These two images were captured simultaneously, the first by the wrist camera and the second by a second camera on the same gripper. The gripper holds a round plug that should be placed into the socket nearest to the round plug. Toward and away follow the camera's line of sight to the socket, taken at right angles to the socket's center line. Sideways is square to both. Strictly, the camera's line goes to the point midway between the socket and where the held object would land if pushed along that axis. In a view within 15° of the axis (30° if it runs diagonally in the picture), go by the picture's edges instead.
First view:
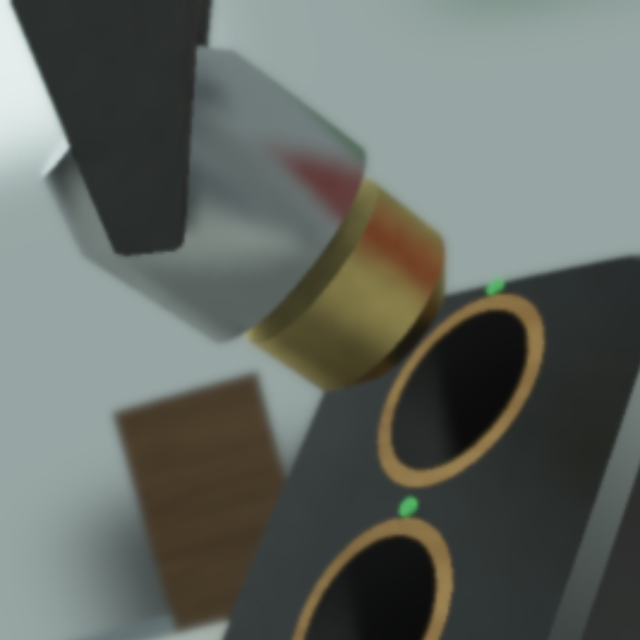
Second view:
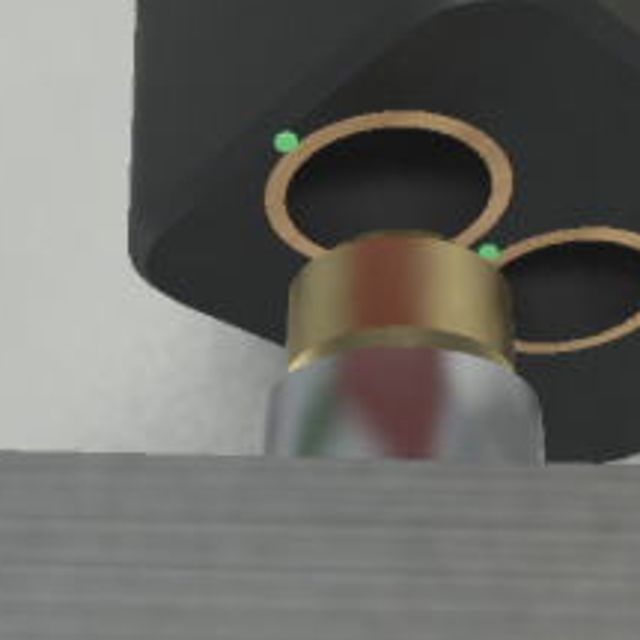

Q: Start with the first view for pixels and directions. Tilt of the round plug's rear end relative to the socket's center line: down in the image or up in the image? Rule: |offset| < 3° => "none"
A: none
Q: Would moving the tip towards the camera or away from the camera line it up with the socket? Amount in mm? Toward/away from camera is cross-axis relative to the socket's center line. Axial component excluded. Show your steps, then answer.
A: The first view: tip at (397, 324), socket at (456, 387)
The second view: tip at (399, 274), socket at (388, 196)
Let g be the gap along the axis, d the offset away from the first view's camera, and s the offset downward in the first view
s ≈ -1.6 mm
In the first view it looks 8.2 mm out along the axis: 0.85 g + 0.53 d = 8.2
In the second view it looks 0.2 mm across the axis (right is positive): -0.97 d + 0.23 s = 0.2
Solving: g = 10.0 mm, d = -0.6 mm
Answer: 0.6 mm away
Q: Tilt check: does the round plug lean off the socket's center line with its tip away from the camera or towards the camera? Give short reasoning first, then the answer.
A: If it were straight, the round plug would be seen about 62° from end-on
It's seen about 67° from end-on
Its rear end leans 67 - 62 = 5° away from the camera, so its tip points towards the camera
Answer: towards
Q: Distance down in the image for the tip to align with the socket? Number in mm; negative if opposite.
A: 1.6
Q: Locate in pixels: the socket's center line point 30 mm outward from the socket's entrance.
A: (222, 222)
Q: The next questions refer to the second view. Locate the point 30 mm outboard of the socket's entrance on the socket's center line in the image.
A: (421, 494)
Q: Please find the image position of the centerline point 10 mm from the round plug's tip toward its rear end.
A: (399, 375)
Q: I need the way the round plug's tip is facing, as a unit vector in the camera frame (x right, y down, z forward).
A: [0.03, -0.85, 0.52]
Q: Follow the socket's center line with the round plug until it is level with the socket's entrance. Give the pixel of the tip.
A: (389, 185)
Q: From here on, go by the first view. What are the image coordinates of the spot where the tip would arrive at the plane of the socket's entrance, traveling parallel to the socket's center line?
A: (468, 377)
